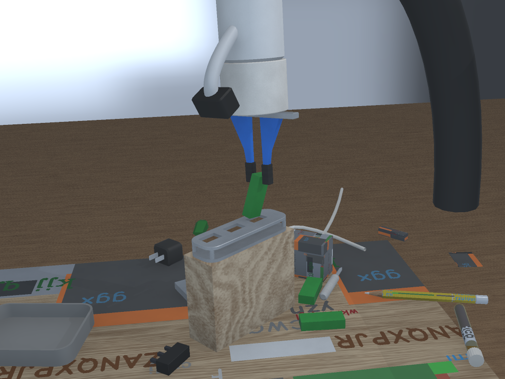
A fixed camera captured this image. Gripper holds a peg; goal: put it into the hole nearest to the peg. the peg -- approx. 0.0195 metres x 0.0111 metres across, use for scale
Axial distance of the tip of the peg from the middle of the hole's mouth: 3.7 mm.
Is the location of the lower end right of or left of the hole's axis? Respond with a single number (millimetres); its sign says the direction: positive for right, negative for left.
-5.8
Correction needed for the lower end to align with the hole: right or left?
right
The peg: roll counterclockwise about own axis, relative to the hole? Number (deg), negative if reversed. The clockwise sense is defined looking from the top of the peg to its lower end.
+5
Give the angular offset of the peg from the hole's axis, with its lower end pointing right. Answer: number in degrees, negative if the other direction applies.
-15
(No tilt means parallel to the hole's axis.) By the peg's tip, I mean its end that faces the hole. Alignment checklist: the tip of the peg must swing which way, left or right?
right
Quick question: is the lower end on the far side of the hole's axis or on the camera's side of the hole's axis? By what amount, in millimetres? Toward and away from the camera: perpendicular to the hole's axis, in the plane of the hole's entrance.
Hard to tell from this view: somewhere between 7.0 mm to the camera's side and 6.0 mm to the far side. A closer look or another angle would help.
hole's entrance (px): (256, 218)
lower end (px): (251, 215)
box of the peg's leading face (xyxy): [242, 212, 260, 218]
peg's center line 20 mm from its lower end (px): (255, 199)
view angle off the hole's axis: 68 deg
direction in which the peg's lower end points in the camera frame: [-0.23, 0.92, 0.31]
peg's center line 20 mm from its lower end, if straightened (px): (250, 198)
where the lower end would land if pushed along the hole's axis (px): (251, 218)
